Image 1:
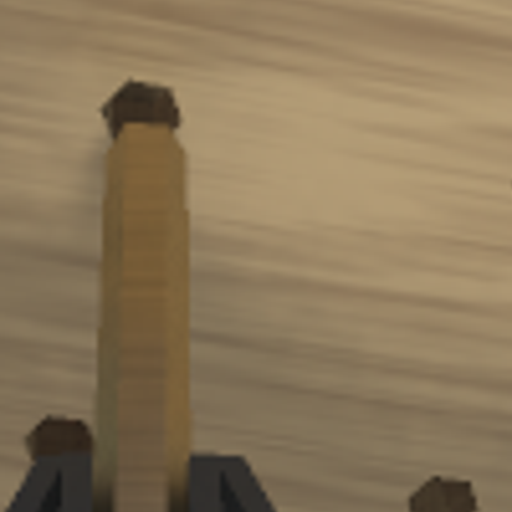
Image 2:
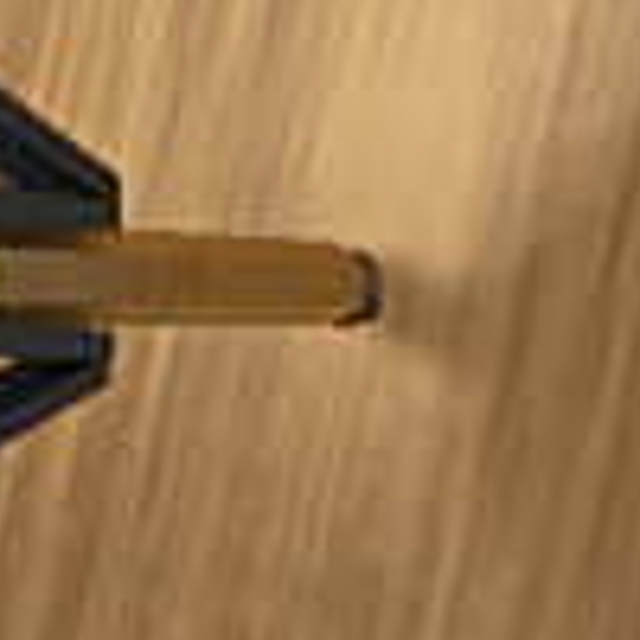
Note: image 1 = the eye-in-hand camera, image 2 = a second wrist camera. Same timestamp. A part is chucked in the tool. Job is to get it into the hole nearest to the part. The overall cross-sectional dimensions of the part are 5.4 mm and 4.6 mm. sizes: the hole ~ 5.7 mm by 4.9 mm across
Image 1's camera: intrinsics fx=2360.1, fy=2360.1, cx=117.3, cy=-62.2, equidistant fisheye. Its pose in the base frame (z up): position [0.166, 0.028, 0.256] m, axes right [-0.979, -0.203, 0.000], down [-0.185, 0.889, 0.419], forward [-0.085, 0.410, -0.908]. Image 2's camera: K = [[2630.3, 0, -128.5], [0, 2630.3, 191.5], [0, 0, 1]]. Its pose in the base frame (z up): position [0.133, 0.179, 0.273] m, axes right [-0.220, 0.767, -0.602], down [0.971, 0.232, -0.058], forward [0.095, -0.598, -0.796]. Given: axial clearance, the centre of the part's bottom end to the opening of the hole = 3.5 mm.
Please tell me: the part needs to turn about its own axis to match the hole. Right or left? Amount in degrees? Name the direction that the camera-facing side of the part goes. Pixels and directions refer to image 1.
Right, 12°
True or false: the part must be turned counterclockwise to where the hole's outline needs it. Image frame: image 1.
False
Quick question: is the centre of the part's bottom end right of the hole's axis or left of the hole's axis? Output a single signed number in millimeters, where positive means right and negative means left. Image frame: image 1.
0.3
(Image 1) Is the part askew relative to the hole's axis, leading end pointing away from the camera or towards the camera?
Towards
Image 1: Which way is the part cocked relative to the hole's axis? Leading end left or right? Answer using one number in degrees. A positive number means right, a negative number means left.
1
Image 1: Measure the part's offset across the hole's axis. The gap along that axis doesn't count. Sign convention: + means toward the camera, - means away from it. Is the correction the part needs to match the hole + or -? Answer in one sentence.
The correction is +.
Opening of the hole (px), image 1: [141, 115]
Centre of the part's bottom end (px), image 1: [146, 151]
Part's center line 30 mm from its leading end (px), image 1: [142, 451]
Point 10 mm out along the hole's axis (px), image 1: [143, 192]
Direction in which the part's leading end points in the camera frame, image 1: [0.02, -0.48, 0.88]
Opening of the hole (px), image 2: [349, 288]
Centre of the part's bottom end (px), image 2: [334, 283]
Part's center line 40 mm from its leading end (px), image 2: [16, 275]
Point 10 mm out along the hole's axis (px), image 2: [275, 283]
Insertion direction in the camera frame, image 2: [0.60, 0.06, 0.80]
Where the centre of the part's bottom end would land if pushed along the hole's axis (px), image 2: [359, 284]
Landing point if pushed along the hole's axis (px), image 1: [145, 124]
